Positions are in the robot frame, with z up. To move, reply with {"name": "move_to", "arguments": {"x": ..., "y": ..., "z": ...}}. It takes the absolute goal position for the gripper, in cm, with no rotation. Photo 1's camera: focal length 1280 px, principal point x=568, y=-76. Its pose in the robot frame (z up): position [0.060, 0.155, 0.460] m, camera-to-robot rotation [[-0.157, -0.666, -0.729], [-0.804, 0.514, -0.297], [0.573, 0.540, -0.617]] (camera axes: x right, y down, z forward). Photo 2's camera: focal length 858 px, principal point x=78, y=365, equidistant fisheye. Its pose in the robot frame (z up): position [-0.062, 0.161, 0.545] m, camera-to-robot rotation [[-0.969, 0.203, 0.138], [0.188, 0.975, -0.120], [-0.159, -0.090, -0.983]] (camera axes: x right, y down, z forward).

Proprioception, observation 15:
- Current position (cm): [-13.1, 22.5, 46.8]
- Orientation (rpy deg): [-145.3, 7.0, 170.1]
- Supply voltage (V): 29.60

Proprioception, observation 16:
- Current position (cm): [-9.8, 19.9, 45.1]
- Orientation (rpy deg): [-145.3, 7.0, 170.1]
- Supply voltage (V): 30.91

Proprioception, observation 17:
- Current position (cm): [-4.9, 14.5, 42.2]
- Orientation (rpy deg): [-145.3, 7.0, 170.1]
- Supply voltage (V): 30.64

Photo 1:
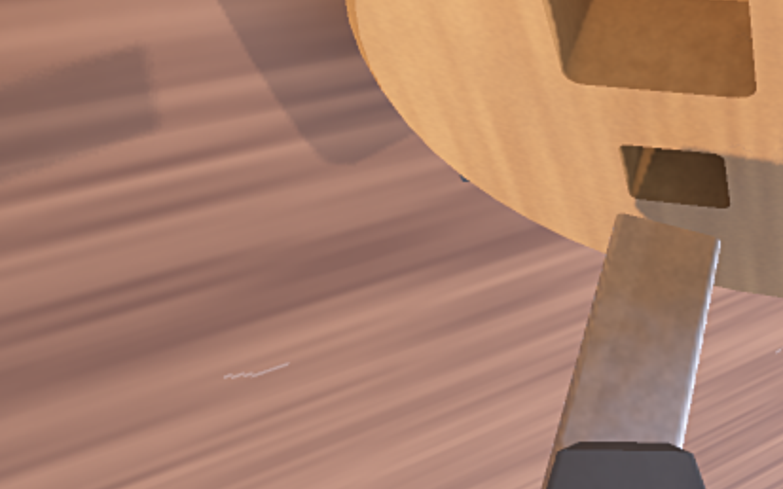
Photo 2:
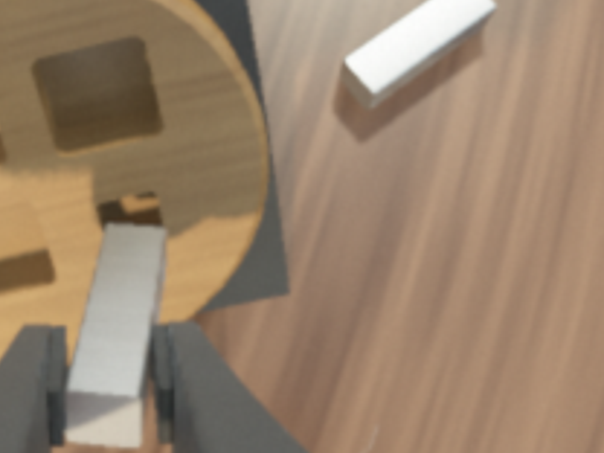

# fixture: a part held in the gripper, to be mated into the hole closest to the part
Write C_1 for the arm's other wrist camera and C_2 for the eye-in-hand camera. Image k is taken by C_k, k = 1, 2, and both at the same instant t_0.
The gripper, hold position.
{"name": "move_to", "arguments": {"x": -4.9, "y": 14.5, "z": 42.2}}

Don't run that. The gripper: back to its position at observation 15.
{"name": "move_to", "arguments": {"x": -13.1, "y": 22.5, "z": 46.8}}

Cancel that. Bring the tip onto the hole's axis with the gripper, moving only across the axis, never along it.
{"name": "move_to", "arguments": {"x": -4.9, "y": 14.5, "z": 42.2}}

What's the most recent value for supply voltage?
30.64 V
